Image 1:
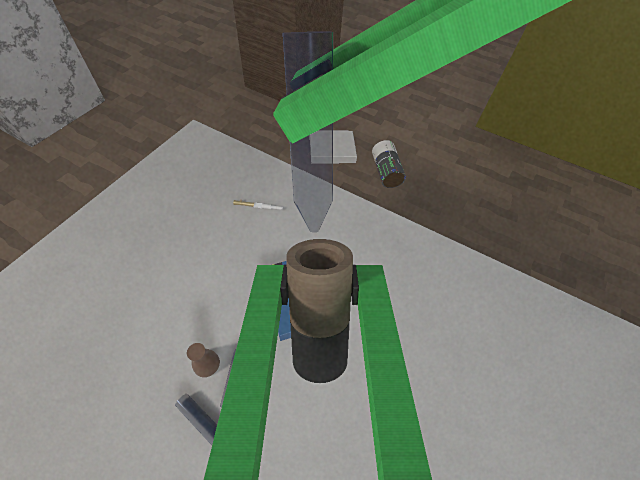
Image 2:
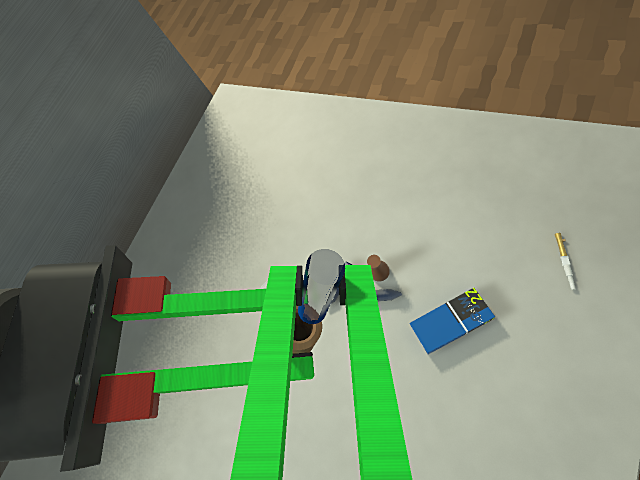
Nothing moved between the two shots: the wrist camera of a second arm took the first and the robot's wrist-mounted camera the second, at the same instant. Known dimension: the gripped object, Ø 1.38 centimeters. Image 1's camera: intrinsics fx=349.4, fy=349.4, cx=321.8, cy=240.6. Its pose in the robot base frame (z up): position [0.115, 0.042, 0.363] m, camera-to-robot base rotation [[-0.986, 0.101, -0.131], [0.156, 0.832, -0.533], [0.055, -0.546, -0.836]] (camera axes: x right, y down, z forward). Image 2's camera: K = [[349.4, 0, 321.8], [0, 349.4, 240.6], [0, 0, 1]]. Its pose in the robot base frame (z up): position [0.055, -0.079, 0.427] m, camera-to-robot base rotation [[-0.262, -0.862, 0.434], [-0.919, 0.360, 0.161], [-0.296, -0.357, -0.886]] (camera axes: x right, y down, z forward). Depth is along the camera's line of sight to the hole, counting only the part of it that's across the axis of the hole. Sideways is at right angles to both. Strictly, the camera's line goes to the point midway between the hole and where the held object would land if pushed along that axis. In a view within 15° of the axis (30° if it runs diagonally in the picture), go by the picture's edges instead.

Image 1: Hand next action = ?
Shift the gripped object 0.19 cm right and 0.50 cm toward the camera. Then guide it straight in.
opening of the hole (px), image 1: (319, 255)
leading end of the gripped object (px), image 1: (314, 230)
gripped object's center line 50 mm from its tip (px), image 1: (309, 82)
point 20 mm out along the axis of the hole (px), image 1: (319, 205)
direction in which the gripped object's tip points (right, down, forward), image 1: [0.02, 0.85, 0.53]
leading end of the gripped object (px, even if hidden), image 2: (310, 317)
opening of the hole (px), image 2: (299, 325)
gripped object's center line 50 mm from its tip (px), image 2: (321, 280)
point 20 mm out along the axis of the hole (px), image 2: (303, 315)
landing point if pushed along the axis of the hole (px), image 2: (308, 321)
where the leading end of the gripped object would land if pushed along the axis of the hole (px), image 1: (314, 248)
